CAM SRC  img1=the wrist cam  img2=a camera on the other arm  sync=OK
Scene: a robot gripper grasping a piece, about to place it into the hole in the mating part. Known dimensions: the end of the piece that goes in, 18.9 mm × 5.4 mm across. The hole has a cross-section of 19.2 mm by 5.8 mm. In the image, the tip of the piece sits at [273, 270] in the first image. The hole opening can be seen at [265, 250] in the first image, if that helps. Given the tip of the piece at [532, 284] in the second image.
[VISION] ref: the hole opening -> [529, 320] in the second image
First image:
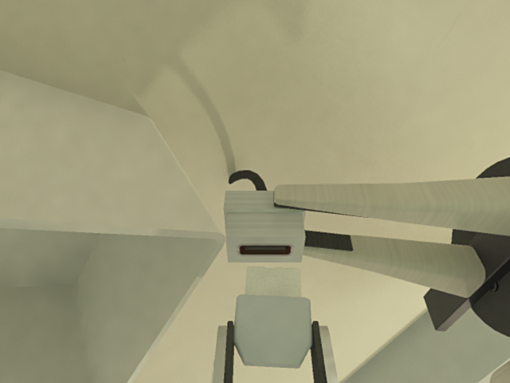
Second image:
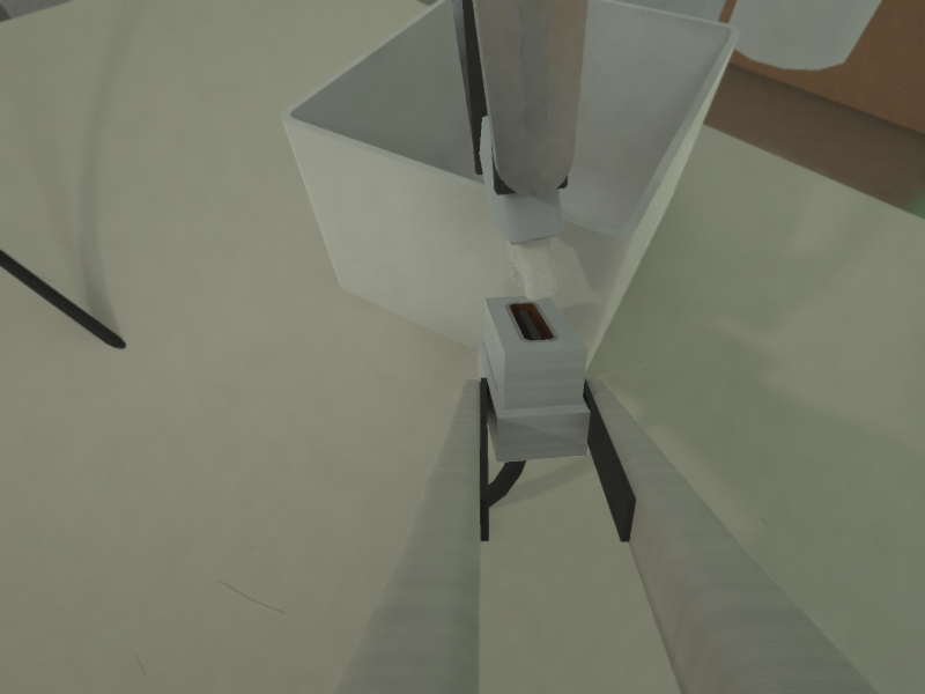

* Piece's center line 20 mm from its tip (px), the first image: [272, 329]
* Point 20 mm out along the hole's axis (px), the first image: [266, 298]
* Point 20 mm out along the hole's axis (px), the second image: [534, 221]
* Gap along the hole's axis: 8.8 mm
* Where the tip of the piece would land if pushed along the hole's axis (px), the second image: [530, 325]
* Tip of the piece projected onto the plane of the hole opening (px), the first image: [272, 250]
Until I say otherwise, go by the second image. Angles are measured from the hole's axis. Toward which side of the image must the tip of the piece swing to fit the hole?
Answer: Left
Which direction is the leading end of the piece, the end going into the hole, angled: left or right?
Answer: right
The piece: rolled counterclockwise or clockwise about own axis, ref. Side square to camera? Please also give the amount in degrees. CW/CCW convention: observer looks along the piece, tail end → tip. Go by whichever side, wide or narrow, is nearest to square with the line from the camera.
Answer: Counterclockwise, 10 deg
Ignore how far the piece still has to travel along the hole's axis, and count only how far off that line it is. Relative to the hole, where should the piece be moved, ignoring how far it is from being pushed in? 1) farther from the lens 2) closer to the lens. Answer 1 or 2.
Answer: 1
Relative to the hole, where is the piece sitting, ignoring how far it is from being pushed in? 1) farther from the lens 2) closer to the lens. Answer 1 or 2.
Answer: 2
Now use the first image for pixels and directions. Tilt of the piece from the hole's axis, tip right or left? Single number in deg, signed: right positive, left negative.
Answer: +3
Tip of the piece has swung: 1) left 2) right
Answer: 2
